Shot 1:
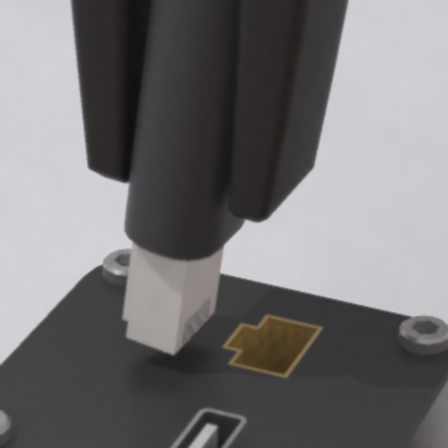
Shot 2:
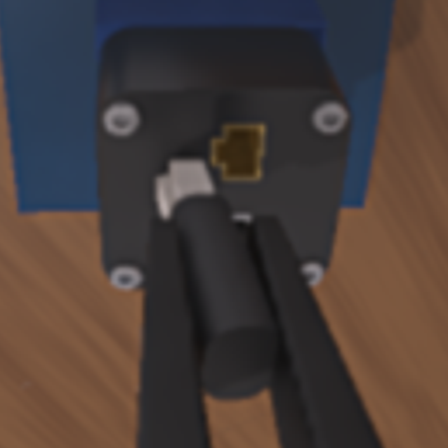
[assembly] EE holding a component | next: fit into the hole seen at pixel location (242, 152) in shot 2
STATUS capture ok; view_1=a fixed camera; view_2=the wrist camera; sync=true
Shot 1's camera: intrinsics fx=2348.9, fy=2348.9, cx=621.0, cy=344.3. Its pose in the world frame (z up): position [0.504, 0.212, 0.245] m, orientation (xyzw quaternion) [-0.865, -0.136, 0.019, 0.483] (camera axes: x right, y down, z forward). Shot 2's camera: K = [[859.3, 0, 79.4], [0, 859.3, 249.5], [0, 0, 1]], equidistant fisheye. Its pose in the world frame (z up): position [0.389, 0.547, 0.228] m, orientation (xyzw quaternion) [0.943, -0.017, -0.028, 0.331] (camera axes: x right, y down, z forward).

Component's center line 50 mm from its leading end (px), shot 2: (238, 355)
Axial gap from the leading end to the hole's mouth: 3.3 mm
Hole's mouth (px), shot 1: (276, 345)
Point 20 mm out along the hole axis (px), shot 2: (254, 209)
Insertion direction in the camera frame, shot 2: [0.04, -0.62, 0.78]
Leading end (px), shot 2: (184, 184)
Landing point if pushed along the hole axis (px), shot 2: (183, 175)
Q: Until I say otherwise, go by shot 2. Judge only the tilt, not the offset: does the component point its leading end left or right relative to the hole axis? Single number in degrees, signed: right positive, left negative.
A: -7
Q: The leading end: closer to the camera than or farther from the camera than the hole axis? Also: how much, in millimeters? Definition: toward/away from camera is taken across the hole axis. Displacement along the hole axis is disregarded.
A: Farther, 3.6 mm
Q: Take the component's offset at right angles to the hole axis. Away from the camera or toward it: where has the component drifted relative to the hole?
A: Away from it
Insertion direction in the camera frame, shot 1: [-0.10, 0.84, 0.53]
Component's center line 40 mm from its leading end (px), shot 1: (209, 48)
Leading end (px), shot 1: (170, 326)
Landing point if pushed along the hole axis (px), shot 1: (170, 347)
